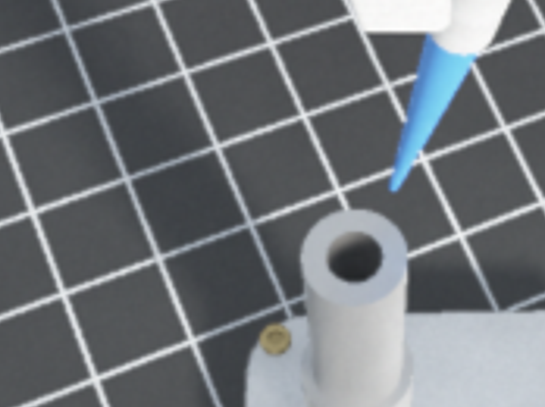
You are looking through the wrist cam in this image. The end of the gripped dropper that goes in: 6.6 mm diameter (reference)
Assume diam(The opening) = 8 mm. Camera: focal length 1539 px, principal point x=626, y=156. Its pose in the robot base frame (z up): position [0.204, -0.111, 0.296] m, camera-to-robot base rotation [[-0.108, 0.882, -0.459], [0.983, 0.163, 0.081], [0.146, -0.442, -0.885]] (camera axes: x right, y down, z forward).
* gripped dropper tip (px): x=393, y=186
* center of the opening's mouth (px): x=354, y=257
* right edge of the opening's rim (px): x=383, y=256
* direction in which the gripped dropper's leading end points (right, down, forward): [-0.29, 0.40, 0.87]
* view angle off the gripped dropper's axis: 24.2 degrees
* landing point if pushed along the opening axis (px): x=392, y=206
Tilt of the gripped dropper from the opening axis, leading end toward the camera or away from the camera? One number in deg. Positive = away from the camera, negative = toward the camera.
2.6
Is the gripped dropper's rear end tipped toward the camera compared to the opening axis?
yes
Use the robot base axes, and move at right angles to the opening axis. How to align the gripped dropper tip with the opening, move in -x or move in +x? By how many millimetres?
+x, 9 mm
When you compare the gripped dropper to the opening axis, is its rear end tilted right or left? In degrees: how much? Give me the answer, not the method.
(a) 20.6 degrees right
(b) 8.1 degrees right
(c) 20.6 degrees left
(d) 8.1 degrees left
b
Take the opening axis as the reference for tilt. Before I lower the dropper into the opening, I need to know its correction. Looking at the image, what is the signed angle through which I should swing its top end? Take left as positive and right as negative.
8.1°
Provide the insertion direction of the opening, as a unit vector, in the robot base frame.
[0.00, 0.00, -1.00]
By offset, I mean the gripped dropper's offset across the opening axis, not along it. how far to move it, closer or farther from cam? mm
closer, 8 mm
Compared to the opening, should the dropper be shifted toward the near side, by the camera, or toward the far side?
Toward the near side, 8 mm.
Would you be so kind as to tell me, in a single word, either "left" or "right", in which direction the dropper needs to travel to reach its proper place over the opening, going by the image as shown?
left
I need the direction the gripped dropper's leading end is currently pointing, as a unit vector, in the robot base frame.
[-0.02, -0.15, -0.99]
